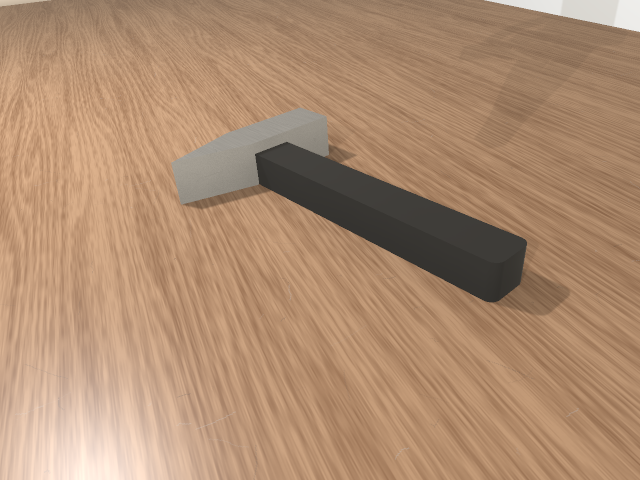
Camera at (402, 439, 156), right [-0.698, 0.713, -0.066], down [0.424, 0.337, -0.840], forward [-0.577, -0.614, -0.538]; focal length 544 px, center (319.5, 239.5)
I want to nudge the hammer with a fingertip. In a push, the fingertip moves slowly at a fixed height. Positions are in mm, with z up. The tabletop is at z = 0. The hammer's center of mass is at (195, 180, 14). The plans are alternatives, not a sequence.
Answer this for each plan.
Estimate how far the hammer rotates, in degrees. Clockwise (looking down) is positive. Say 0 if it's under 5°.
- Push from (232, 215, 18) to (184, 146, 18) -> 31
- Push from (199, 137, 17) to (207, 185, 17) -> -17
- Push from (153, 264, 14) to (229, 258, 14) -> 26
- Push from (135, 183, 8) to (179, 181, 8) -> 0
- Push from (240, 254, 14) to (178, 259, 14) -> -30
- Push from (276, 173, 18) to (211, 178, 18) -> 14
